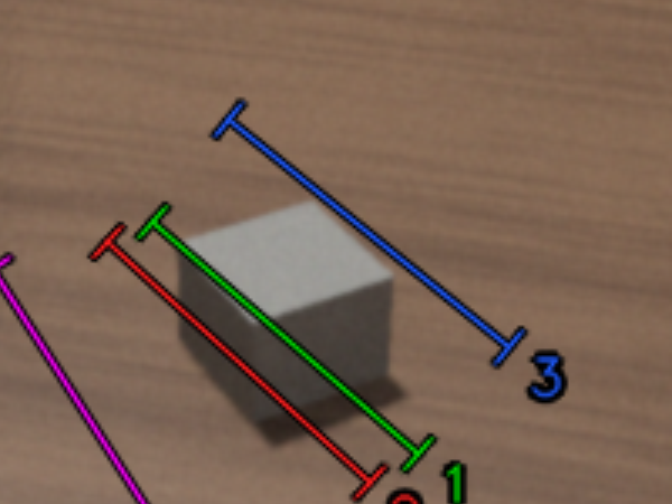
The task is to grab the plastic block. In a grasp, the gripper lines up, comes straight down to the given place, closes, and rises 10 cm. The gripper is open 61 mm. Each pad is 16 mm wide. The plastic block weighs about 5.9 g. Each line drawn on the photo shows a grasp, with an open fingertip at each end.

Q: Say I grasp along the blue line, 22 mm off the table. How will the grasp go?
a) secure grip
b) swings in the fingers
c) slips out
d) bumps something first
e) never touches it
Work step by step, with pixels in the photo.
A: Open fingertips: (228, 119) and (509, 347)
Way in: clear.
Between the pads: nothing. They close 7 mm short of it.
Answer: e
